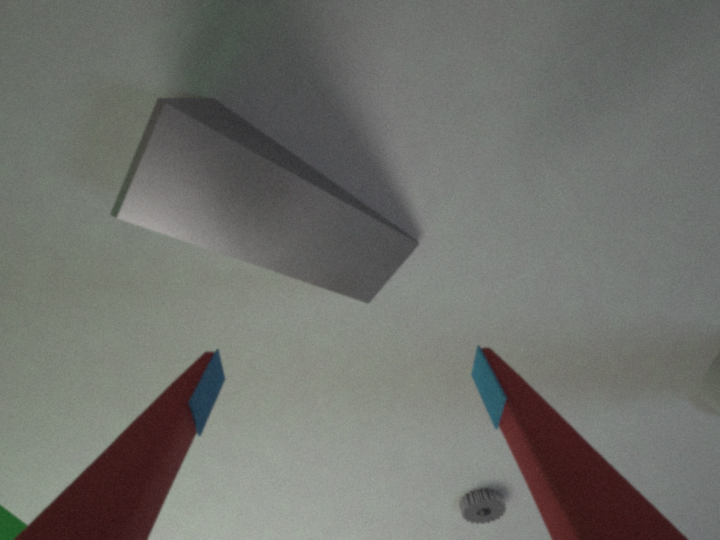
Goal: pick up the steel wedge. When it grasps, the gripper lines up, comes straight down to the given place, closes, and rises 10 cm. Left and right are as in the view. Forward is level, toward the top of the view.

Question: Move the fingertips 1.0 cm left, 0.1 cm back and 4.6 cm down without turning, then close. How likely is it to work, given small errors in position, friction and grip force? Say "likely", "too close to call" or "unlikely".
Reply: unlikely

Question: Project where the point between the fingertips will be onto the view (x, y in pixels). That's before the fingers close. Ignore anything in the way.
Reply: [328, 295]

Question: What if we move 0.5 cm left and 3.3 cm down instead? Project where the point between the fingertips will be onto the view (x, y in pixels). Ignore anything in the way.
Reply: [338, 308]
